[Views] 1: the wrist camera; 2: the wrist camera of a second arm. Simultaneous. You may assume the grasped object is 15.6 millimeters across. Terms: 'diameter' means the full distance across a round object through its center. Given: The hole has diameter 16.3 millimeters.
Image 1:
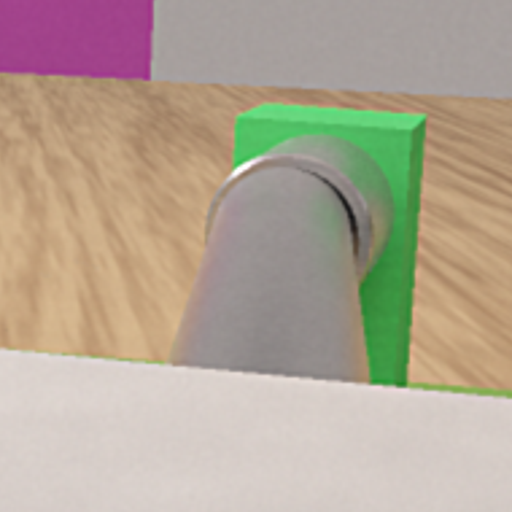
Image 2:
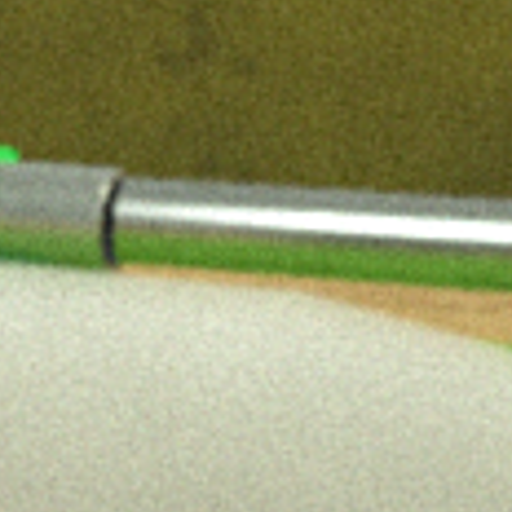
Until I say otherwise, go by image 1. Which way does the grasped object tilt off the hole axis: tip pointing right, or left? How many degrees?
7.8° left
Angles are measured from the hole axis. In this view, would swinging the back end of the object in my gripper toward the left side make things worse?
No
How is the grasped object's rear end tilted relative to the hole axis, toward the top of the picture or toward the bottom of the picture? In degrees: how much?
0.8° down
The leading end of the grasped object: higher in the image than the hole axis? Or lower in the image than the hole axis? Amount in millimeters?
0.6 mm higher
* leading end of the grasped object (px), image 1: (281, 235)
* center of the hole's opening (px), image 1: (288, 239)
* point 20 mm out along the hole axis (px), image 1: (260, 265)
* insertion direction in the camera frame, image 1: [0.11, -0.19, 0.98]
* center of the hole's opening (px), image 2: (118, 223)
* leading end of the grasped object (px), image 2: (123, 221)
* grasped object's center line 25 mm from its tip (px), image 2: (262, 230)
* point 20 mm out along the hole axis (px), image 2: (224, 232)
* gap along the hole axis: 1.2 mm
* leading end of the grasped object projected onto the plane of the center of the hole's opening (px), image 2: (117, 220)
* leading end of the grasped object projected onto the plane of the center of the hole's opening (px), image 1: (283, 234)
